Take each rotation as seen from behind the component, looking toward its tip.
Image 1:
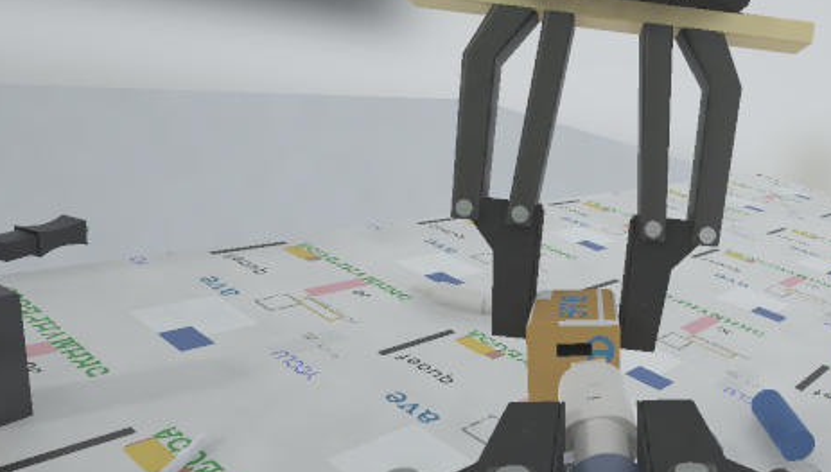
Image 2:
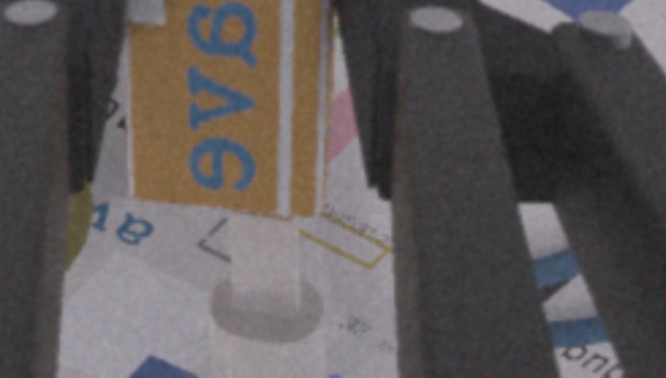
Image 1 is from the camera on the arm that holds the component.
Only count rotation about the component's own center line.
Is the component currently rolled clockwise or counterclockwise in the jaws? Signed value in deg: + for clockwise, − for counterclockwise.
-6
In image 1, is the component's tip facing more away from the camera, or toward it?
Away
